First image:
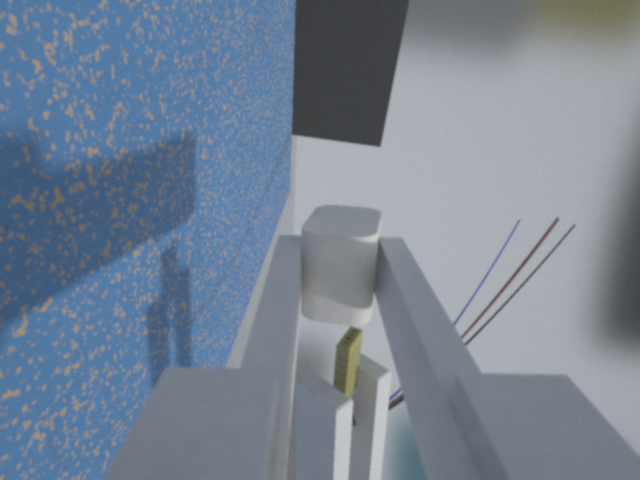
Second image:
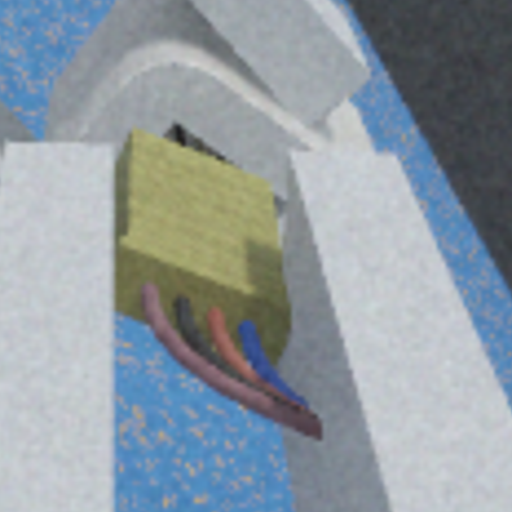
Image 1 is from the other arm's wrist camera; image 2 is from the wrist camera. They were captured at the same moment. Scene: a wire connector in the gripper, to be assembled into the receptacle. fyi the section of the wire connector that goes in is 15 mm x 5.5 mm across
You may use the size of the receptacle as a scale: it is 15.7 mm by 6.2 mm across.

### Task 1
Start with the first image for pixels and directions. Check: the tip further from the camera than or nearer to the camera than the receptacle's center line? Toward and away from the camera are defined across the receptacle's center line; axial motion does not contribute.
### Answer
nearer
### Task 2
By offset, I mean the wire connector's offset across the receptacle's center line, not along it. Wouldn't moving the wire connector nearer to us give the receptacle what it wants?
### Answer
No
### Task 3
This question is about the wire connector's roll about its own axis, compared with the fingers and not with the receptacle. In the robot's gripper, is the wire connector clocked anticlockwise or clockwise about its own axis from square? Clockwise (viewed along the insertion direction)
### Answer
clockwise
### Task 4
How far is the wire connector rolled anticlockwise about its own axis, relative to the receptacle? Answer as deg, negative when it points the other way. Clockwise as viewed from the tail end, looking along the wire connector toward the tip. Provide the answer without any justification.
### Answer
14
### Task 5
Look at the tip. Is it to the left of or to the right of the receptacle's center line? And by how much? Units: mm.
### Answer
right, 2 mm
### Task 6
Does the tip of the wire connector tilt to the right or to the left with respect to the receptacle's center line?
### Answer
right
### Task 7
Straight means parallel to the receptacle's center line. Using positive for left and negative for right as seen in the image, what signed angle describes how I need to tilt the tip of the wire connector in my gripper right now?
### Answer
2°
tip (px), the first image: [350, 336]
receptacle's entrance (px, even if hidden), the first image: [347, 305]
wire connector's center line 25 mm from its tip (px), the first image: [345, 386]
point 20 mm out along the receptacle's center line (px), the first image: [345, 346]
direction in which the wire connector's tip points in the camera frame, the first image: [0.05, -0.93, -0.36]
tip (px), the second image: [190, 176]
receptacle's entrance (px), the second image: [215, 185]
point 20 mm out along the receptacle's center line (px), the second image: [226, 260]
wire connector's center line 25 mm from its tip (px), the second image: [196, 286]
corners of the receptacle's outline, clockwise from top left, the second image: [175, 121], [290, 204], [254, 247], [139, 165]
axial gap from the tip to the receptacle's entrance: 11 mm
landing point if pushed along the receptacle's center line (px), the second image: [186, 139]
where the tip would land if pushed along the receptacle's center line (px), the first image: [351, 313]
